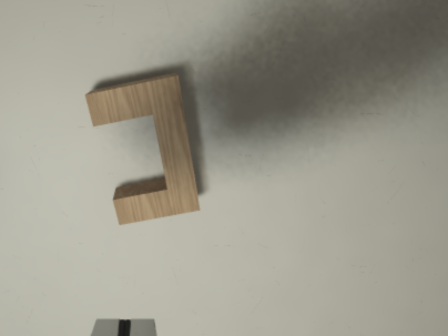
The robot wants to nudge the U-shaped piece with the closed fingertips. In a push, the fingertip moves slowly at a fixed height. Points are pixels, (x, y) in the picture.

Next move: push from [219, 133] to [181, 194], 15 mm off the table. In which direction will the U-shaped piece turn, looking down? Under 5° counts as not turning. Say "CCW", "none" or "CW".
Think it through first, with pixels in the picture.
In the picture, it goes mostly down.
The center of mass is at [154, 149].
The push's line passes right of the center of mass.
Pushing down, right of the center of mass, turns it clockwise.
Answer: CW
